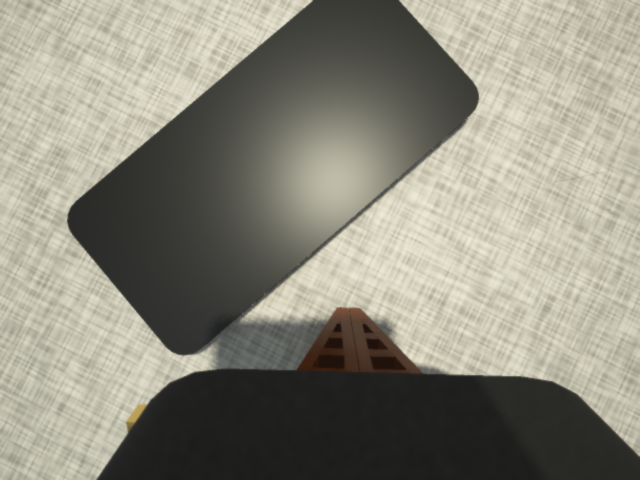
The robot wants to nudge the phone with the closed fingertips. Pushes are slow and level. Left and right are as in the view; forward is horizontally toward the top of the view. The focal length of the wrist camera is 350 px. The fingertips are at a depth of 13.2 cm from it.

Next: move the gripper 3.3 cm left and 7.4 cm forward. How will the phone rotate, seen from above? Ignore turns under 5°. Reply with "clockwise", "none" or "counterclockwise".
none

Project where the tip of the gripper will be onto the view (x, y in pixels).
(262, 129)

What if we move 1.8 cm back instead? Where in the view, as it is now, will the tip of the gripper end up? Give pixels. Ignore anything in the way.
(348, 371)

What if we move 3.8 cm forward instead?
(347, 222)
